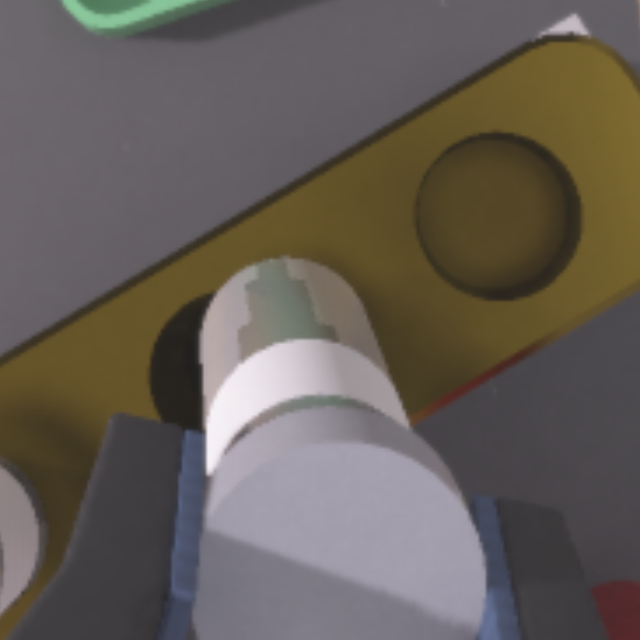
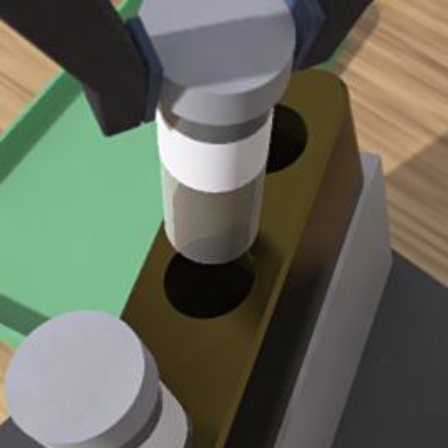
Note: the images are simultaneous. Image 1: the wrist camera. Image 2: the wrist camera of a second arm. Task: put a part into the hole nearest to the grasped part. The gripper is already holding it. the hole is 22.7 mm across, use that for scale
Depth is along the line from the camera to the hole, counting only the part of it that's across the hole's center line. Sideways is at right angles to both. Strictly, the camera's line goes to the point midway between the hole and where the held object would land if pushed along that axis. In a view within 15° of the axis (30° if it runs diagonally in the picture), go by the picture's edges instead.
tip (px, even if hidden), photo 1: (285, 339)
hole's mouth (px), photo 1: (231, 375)
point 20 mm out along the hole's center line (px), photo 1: (212, 391)
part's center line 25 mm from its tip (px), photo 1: (298, 402)
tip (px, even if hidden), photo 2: (211, 224)
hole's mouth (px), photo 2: (209, 276)
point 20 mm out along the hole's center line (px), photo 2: (187, 237)
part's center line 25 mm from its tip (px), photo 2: (213, 173)
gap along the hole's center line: 9 mm
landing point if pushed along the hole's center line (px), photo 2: (220, 242)
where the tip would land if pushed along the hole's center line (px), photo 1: (291, 333)

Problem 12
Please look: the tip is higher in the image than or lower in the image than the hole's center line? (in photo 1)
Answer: higher

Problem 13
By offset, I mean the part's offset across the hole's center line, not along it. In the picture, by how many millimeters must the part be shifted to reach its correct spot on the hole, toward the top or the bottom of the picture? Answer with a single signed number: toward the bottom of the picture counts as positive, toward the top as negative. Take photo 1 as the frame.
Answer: +6 mm

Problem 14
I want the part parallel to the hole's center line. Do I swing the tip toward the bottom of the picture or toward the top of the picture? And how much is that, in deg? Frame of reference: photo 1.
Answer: down, 12°

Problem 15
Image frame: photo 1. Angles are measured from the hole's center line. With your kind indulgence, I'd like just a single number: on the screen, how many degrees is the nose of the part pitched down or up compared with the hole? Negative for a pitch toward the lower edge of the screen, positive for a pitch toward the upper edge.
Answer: +12°

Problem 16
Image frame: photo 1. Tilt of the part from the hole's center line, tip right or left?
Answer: left

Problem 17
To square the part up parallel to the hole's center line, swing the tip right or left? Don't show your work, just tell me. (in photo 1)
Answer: right

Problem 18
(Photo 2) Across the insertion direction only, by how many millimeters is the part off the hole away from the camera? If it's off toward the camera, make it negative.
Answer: +7 mm

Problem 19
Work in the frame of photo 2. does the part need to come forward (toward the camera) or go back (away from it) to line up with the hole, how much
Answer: forward, 7 mm
